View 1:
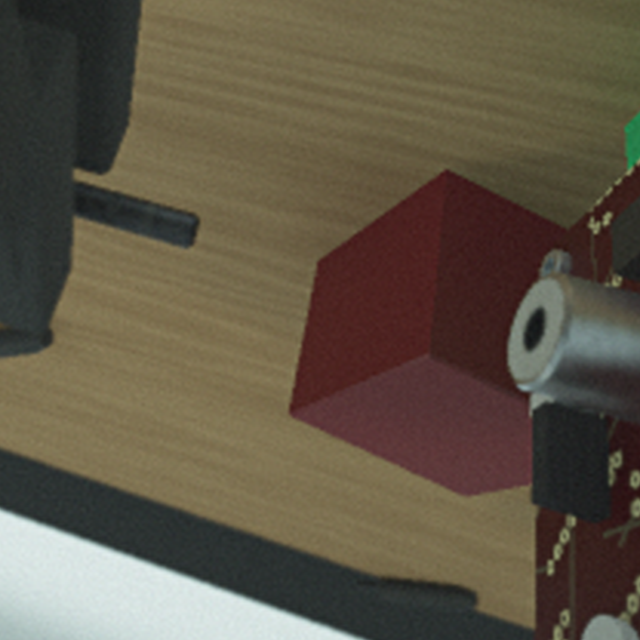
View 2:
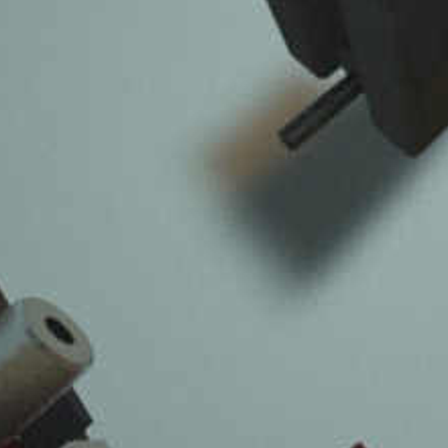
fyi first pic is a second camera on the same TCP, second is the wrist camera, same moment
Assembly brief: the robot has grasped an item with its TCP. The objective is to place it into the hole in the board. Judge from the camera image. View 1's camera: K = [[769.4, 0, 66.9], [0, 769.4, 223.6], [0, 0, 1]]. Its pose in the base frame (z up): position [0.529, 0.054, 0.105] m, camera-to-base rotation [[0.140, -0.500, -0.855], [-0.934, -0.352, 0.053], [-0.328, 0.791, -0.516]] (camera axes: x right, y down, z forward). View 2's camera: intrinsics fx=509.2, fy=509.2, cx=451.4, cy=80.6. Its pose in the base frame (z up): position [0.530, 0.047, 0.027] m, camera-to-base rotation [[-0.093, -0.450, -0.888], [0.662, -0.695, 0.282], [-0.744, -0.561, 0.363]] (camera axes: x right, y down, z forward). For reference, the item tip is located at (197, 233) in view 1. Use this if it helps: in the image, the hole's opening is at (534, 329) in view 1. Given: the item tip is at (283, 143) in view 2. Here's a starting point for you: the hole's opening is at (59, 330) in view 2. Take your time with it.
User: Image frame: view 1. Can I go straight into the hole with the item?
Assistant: Yes. It's lined up and straight, so guide it straight in.
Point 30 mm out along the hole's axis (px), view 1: (201, 234)
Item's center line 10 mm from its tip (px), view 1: (96, 204)
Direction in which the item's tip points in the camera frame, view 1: [0.94, 0.28, -0.18]
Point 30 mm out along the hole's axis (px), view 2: (281, 145)
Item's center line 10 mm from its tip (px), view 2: (340, 95)
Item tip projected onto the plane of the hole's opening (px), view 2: (59, 330)
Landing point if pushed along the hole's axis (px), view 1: (535, 329)
